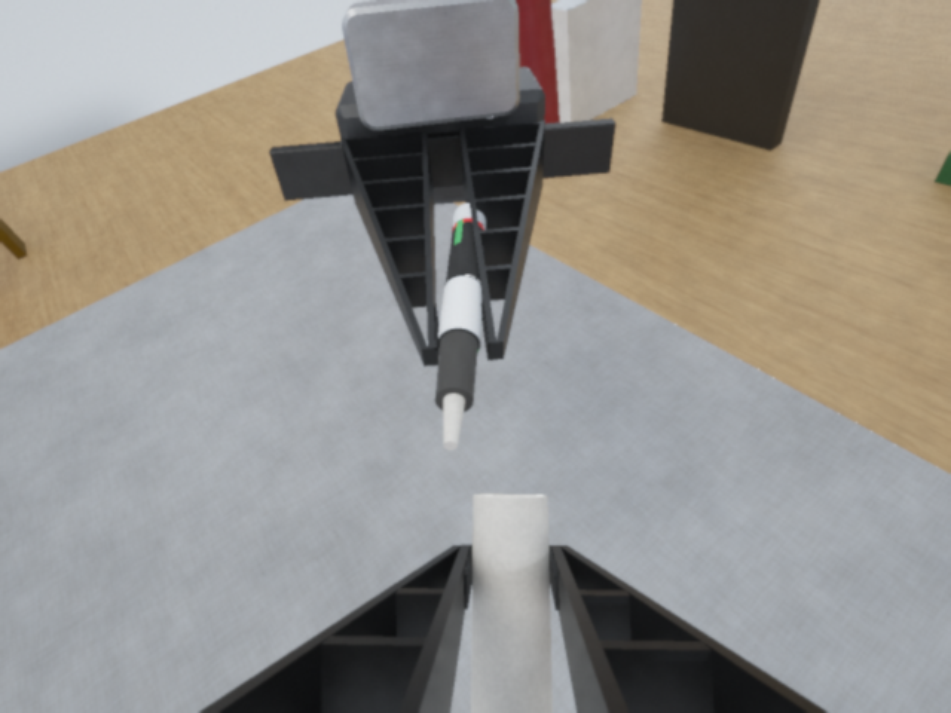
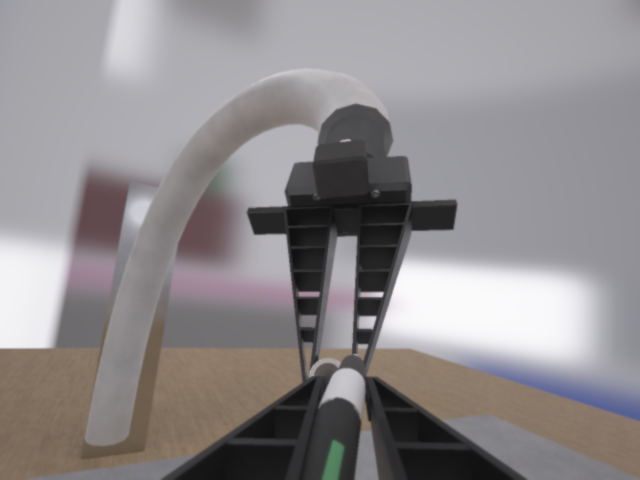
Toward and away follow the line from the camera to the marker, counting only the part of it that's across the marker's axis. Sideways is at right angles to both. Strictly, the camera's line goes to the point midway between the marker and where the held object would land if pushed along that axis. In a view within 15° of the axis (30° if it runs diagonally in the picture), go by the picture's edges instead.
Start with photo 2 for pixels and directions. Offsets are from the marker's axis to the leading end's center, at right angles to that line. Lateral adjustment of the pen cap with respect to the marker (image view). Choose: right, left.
Right
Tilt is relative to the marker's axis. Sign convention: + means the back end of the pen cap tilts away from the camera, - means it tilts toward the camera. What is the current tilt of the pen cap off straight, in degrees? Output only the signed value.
+31
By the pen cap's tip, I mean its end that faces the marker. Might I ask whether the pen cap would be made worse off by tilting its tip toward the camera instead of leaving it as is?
Yes
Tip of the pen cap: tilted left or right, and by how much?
Left by 12°
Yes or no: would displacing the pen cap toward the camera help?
Yes
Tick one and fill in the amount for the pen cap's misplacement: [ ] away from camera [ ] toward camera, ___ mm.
Away from camera, 11.7 mm
